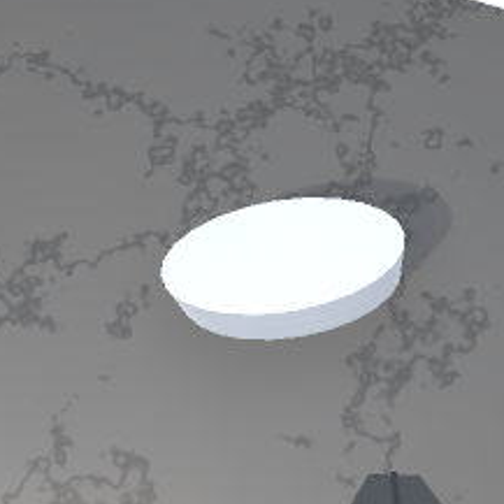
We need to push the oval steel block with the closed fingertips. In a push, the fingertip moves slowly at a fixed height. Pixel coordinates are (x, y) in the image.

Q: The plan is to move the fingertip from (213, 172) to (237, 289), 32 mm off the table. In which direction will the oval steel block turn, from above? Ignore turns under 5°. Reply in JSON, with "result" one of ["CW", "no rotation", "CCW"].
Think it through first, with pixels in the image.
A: In the image, it goes mostly down.
The center of mass is at (288, 271). Projected to the push's height, it's at (285, 260).
The push's line passes left of the center of mass.
Pushing down, left of the center of mass, turns it counterclockwise.
Answer: {"result": "CCW"}
